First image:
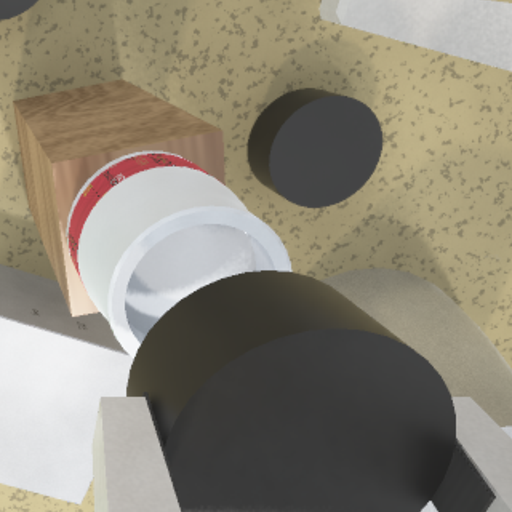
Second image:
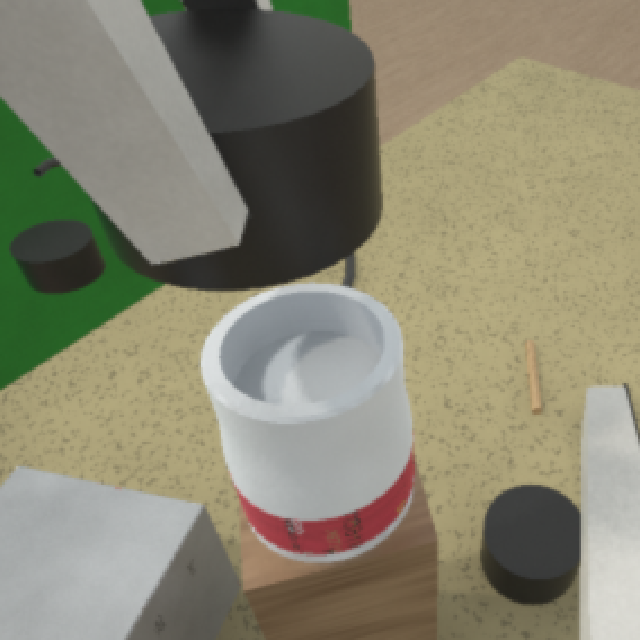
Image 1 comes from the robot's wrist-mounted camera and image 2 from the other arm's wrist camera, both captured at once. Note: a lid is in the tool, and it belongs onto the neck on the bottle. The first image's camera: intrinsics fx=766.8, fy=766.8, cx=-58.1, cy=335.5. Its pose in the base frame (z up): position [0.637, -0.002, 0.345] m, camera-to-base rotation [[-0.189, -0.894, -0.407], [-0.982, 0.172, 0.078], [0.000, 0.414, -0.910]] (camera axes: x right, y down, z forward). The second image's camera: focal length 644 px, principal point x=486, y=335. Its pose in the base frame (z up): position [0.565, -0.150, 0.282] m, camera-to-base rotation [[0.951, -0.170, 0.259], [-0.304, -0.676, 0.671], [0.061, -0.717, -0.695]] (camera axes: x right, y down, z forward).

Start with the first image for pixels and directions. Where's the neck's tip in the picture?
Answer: x=200, y=296

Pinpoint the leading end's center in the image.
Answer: x=247, y=384

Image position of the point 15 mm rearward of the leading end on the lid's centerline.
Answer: x=279, y=425

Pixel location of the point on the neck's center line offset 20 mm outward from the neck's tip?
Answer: x=230, y=333

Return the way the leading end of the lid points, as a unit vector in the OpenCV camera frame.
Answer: [0.00, -0.41, 0.91]

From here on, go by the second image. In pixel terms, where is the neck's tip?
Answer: x=303, y=343

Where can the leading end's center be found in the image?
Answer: x=251, y=208

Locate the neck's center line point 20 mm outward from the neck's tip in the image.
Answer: x=289, y=268

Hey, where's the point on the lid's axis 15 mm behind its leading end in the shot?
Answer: x=233, y=128

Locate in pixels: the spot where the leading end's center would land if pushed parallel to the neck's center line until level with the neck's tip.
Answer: x=281, y=342

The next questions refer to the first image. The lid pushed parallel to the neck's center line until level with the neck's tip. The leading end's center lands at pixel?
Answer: x=195, y=315

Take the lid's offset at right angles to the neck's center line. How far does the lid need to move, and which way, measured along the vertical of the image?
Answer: 4.7 mm toward the top

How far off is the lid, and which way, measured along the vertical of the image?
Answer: 4.7 mm toward the bottom

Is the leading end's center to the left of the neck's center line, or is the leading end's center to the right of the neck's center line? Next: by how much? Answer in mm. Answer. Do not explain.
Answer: 0.6 mm left

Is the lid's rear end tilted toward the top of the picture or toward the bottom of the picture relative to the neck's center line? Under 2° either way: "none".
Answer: none
